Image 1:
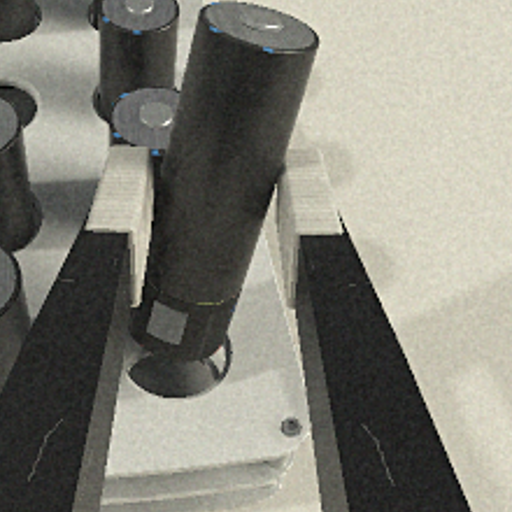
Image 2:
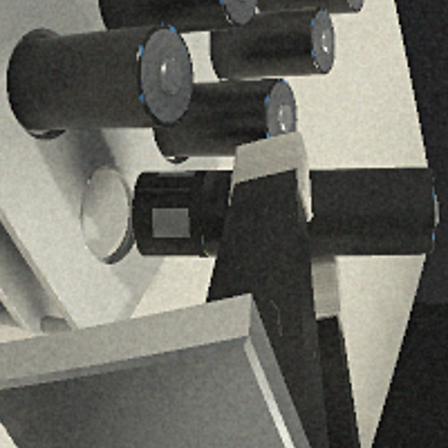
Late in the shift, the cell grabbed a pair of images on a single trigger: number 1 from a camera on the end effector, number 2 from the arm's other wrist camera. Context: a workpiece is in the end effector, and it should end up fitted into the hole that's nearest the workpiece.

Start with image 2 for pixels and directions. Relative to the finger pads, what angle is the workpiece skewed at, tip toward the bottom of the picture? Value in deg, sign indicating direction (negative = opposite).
-12
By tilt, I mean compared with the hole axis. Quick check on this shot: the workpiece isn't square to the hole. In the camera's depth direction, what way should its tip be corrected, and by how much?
Away from the camera, 19°
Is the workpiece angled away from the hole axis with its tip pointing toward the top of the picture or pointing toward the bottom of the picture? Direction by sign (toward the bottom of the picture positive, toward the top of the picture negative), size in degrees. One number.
+3
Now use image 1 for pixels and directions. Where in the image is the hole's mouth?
(173, 350)
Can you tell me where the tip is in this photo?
(175, 327)
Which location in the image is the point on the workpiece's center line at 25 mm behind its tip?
(201, 236)
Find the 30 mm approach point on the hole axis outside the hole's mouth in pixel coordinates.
(180, 278)
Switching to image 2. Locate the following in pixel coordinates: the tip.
(143, 213)
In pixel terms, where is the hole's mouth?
(111, 214)
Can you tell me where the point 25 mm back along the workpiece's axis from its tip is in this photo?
(243, 213)
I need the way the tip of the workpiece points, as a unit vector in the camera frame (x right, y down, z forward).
[-1.00, 0.02, 0.06]
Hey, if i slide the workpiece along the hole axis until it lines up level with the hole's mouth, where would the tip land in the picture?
(113, 212)
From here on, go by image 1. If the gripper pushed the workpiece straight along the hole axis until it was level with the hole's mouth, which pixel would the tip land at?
(173, 346)
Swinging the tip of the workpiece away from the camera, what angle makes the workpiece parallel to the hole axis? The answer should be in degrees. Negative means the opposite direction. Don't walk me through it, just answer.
+18
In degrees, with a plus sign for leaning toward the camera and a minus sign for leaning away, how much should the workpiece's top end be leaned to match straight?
+18°
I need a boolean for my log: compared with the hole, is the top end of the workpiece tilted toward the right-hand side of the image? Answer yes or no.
yes
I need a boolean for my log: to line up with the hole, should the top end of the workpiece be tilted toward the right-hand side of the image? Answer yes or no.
no
